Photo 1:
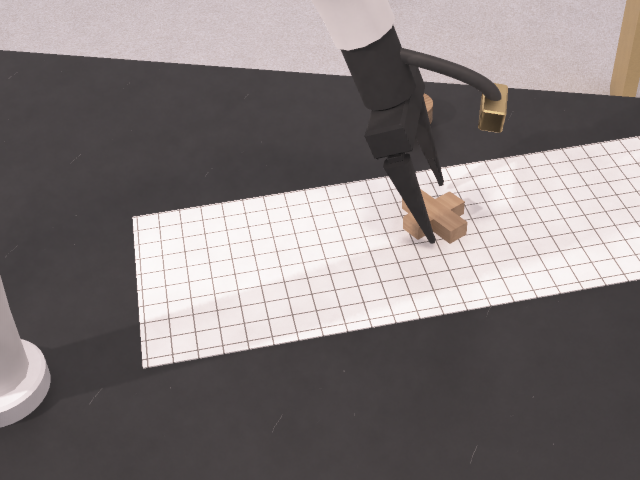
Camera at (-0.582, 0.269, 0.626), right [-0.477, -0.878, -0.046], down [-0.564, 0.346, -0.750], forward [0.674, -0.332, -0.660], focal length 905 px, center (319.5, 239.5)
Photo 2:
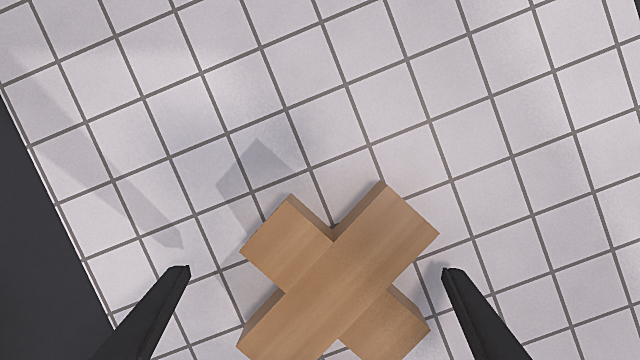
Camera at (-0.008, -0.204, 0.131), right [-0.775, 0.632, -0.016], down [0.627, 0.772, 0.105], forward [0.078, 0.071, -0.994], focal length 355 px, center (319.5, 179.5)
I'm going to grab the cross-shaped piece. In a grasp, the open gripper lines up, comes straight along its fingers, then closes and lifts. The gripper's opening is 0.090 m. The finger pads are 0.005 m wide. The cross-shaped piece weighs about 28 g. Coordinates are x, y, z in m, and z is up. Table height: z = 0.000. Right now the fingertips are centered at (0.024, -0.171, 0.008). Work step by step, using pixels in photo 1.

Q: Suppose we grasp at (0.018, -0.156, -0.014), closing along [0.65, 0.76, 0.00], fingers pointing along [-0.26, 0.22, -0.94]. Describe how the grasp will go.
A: Open fingertips: (386, 231) and (470, 239)
Their height above the table: -0.014 m
Way in: a finger hits the table at (386, 216).
Answer: A finger hits the table on the way in.
